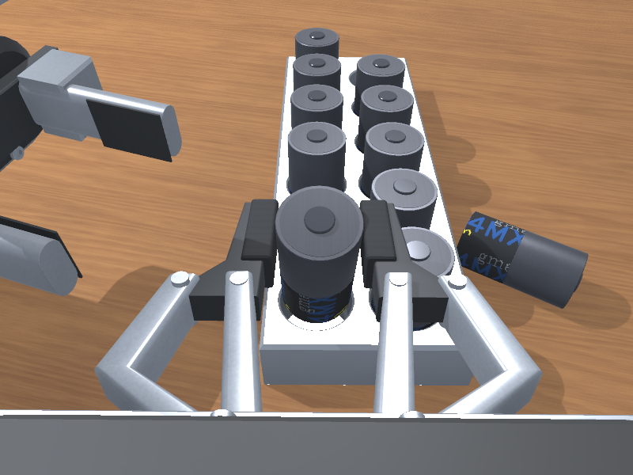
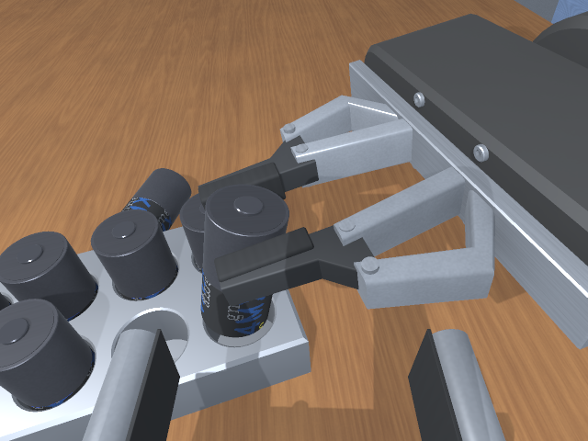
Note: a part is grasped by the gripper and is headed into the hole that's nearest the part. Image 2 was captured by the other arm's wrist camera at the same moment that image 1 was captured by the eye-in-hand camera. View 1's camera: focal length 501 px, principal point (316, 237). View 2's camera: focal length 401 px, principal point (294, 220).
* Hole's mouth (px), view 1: (316, 298)
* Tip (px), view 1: (316, 291)
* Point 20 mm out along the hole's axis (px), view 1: (316, 263)
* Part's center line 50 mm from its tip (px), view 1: (319, 221)
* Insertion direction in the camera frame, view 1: [-0.01, 0.70, 0.71]
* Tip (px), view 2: (235, 309)
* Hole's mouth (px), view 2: (239, 313)
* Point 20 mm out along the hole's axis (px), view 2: (230, 282)
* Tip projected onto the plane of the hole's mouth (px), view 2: (236, 313)
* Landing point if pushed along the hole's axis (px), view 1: (316, 296)
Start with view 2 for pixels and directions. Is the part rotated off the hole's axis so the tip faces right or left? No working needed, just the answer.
Left
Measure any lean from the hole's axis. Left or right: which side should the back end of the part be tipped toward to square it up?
Left
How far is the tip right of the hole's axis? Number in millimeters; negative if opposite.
-1.2
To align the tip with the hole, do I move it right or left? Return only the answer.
Right
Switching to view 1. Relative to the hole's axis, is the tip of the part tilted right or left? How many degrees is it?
Left, 1°
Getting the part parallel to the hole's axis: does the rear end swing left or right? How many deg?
Left, 1°
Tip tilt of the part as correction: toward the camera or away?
As correction, the tip should be tilted 15° toward the camera.
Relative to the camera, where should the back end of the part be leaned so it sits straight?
Away from the camera
